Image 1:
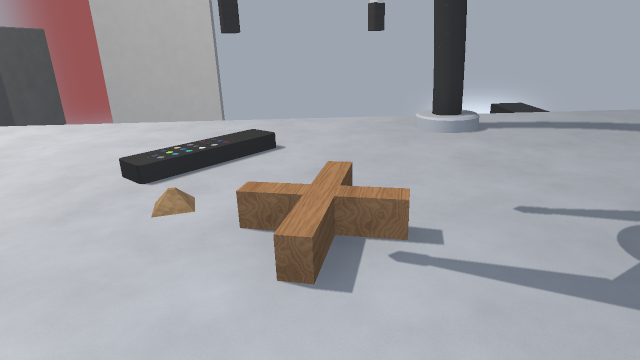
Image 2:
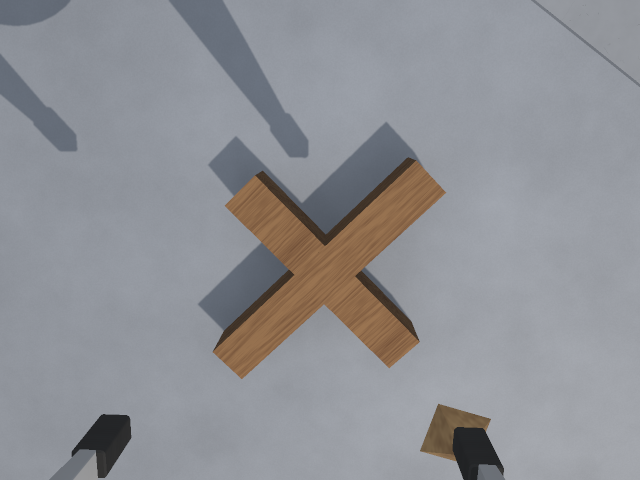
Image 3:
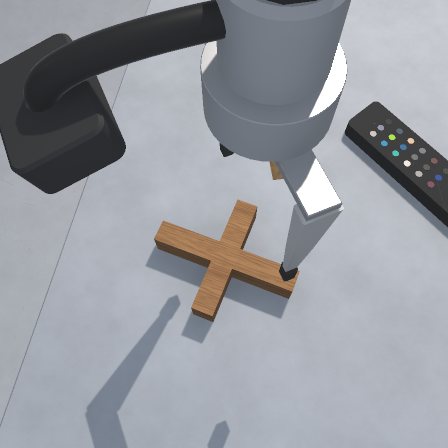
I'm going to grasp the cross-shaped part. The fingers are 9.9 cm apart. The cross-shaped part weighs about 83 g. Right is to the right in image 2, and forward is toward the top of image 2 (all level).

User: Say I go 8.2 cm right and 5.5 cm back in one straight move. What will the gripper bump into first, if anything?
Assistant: Nothing
